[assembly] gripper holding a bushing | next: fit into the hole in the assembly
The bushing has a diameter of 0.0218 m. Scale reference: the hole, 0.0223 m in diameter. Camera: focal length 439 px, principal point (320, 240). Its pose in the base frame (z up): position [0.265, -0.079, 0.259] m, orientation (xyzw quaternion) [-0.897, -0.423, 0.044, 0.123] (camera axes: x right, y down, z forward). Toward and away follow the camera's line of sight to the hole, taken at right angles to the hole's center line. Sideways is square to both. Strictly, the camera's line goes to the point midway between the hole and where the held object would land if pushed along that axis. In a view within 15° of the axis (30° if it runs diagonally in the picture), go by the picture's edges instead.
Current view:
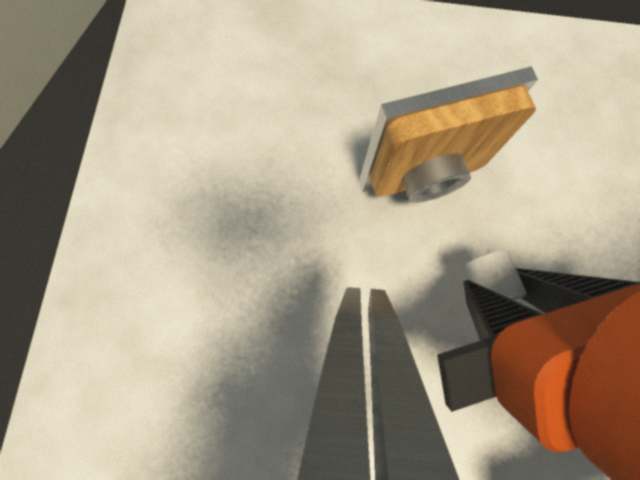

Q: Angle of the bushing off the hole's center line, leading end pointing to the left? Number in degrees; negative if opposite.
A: 0.7

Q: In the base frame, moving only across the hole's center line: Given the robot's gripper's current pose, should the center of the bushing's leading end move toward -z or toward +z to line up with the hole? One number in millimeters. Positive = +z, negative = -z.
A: -2.1

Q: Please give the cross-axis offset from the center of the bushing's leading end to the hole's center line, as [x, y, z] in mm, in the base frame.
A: [-3.5, -8.3, -2.1]

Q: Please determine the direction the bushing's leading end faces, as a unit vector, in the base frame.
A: [-0.92, 0.39, -0.03]

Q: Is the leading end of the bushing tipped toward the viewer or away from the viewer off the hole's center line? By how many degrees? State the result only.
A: away, 1.5°
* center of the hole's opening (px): (440, 189)
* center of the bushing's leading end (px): (486, 257)
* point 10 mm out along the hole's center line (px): (446, 206)
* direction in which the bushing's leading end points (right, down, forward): [-0.28, -0.92, 0.27]
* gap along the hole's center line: 42.0 mm
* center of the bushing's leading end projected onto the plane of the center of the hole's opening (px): (456, 183)
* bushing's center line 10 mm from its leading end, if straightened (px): (493, 276)
